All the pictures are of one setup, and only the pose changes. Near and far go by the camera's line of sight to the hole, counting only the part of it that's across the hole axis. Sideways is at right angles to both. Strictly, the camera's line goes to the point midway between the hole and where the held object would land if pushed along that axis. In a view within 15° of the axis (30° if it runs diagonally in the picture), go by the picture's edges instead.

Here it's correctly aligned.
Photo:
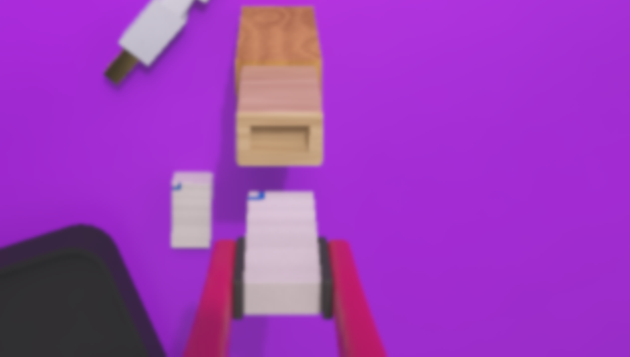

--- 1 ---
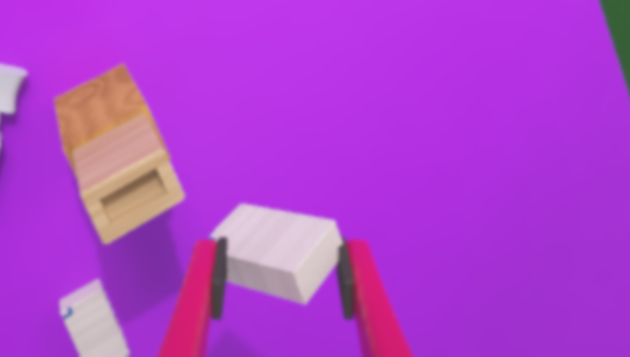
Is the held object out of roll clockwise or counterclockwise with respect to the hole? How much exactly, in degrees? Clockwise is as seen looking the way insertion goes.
clockwise, 2°

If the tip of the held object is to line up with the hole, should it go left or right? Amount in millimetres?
left, 15.2 mm
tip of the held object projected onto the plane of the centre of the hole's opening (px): [190, 177]

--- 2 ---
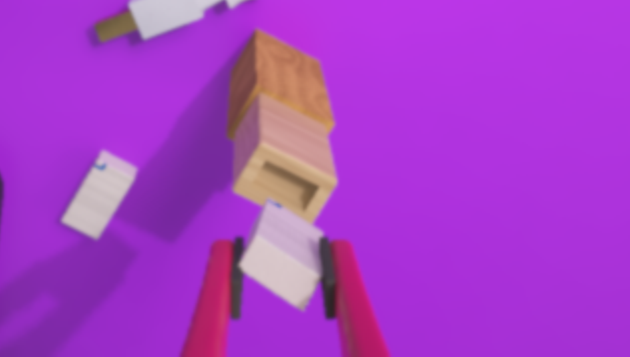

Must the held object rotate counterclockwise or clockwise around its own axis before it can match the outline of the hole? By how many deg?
counterclockwise, 1°

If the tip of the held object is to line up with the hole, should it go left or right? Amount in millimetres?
right, 0.1 mm
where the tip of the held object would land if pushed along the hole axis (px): [284, 181]

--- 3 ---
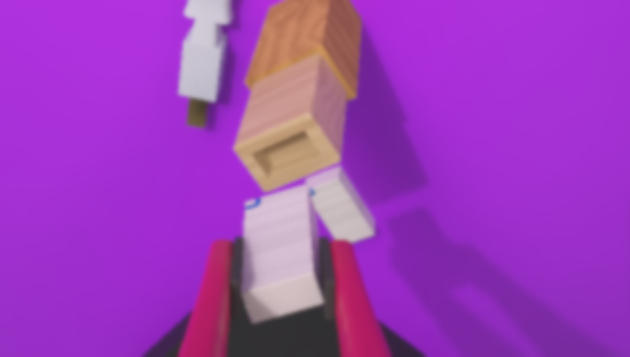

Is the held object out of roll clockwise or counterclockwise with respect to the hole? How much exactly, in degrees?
clockwise, 14°

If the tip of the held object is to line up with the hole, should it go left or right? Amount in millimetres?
left, 1.1 mm
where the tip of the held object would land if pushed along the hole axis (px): [289, 160]
